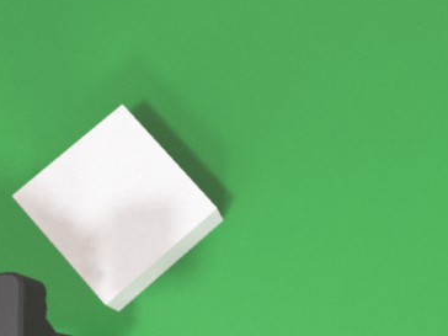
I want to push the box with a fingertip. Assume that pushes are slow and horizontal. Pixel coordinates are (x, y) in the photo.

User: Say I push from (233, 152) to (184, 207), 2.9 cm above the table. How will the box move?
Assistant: It slides, and turns clockwise by about 20° (seen from above).
